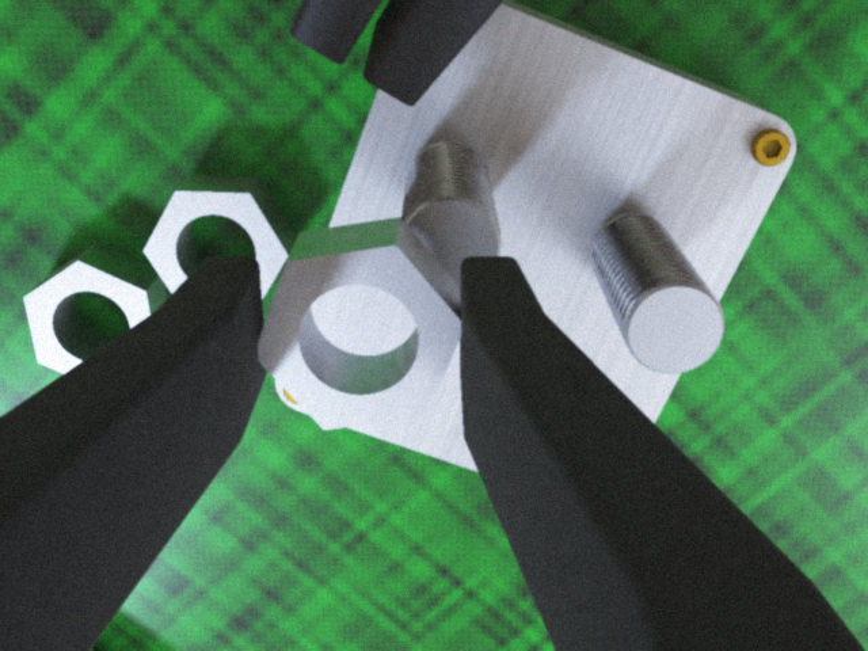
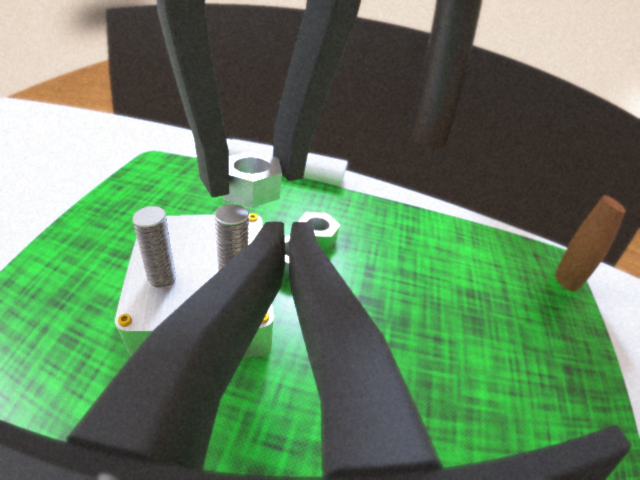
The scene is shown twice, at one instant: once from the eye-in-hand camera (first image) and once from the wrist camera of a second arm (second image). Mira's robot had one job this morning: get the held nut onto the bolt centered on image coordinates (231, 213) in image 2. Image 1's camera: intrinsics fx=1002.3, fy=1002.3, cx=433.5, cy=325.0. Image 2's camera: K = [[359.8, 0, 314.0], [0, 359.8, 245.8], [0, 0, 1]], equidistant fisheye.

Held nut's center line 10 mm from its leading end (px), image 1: (360, 331)
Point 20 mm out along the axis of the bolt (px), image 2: (231, 173)
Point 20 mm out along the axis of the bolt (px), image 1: (451, 293)
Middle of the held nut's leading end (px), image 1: (365, 305)
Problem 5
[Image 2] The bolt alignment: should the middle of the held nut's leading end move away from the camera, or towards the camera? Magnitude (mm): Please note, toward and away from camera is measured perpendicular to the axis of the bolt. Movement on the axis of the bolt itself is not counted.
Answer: Towards, 12.0 mm
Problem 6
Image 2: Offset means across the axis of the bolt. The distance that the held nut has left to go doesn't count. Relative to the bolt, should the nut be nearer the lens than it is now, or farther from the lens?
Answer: Nearer
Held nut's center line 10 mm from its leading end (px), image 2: (251, 172)
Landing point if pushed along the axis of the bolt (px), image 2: (250, 198)
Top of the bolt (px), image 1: (450, 247)
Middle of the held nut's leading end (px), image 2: (250, 191)
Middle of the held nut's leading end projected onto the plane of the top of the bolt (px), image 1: (367, 295)
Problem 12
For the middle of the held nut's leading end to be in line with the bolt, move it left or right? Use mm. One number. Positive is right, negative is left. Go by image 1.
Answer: 11.9
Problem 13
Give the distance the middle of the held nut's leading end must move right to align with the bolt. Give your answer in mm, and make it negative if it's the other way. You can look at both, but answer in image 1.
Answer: 11.9
